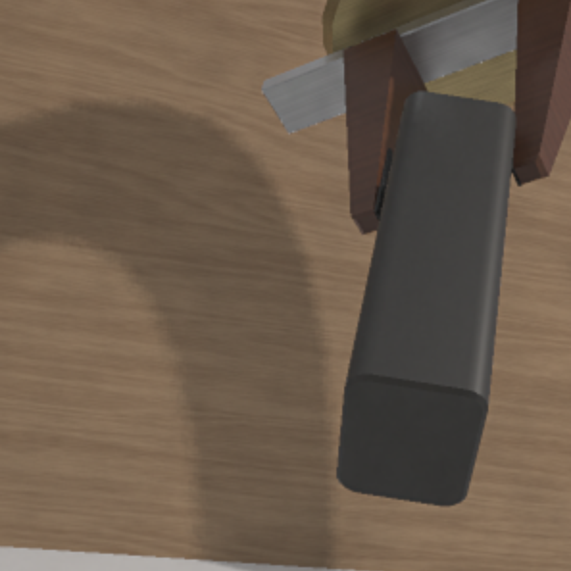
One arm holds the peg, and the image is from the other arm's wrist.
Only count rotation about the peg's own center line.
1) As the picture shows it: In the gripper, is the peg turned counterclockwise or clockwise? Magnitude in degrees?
Clockwise, 32°
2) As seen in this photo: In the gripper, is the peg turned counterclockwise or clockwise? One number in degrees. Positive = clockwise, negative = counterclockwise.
32
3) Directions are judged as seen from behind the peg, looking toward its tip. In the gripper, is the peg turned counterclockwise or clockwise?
Counterclockwise
